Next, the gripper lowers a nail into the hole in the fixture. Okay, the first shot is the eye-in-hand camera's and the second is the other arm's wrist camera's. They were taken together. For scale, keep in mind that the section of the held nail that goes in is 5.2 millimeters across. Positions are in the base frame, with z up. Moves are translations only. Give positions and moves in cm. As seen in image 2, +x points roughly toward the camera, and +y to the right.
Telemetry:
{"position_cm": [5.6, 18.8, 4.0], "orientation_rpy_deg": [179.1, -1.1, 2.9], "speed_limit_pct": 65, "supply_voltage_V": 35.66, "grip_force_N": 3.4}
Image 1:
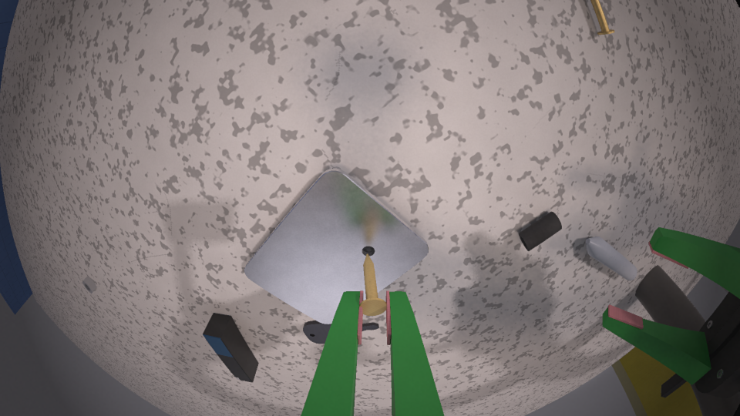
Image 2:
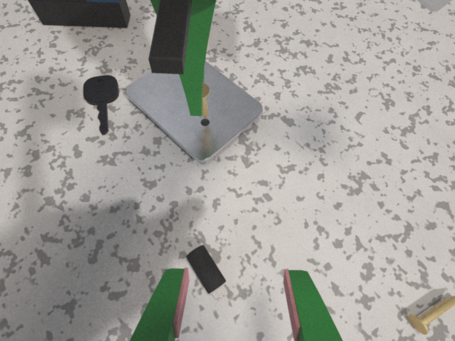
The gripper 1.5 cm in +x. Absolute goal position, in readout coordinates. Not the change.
[7.1, 18.8, 4.0]
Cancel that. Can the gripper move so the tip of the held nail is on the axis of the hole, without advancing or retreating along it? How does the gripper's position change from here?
[0.1, -0.1, 0.0]
